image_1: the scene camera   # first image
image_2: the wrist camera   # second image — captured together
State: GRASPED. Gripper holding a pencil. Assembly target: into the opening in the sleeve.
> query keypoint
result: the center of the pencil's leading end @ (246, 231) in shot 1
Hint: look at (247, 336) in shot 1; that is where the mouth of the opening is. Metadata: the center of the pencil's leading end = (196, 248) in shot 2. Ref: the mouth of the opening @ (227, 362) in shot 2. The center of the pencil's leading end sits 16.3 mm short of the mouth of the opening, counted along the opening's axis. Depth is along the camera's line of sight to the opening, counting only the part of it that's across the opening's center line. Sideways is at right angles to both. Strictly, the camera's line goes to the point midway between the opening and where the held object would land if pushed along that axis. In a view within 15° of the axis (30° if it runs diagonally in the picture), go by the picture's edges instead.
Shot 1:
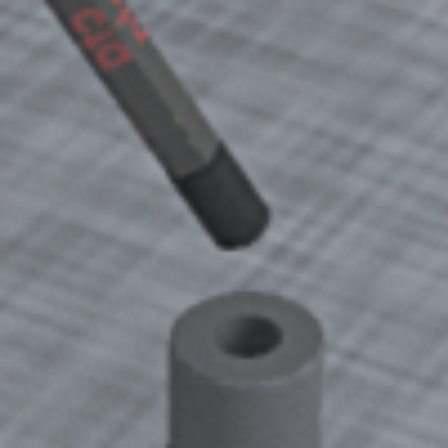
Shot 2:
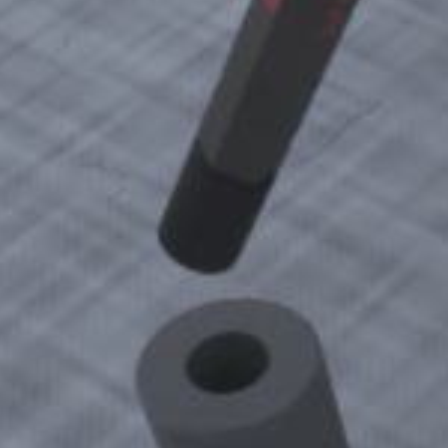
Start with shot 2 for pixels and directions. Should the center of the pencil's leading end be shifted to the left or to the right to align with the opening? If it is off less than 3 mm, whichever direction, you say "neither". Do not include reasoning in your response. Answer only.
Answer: neither

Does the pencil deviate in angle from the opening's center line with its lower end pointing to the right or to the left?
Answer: Left

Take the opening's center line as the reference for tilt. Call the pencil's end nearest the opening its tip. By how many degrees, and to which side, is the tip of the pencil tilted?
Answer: 27° to the left

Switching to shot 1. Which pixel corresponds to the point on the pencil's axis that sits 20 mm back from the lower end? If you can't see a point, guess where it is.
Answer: (167, 120)

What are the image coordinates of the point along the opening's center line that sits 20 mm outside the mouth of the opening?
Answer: (252, 208)

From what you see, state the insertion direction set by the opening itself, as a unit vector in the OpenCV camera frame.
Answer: [-0.12, 0.86, 0.49]

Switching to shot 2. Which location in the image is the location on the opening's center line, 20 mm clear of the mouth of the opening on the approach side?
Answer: (179, 220)

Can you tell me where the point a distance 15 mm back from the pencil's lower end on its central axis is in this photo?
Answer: (242, 142)

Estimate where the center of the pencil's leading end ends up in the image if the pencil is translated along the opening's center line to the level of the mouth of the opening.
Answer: (233, 362)

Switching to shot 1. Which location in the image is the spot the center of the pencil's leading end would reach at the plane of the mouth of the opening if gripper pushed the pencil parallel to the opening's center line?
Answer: (242, 336)
